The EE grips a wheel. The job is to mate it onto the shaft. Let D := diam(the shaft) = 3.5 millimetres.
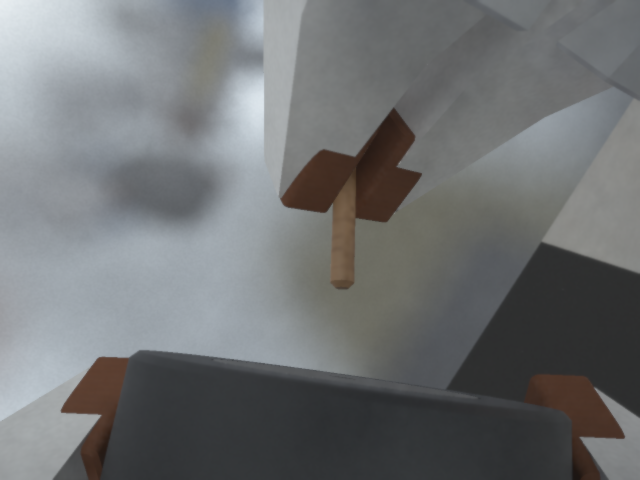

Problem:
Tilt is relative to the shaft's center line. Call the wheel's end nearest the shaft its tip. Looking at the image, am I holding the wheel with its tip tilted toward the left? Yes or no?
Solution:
No

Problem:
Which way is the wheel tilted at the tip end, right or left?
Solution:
Right

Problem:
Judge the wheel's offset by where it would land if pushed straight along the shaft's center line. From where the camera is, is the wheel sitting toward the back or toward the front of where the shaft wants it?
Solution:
back

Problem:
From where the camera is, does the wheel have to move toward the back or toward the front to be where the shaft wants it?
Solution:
front

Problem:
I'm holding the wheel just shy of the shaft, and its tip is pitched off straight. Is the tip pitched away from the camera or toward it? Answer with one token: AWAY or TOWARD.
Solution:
TOWARD
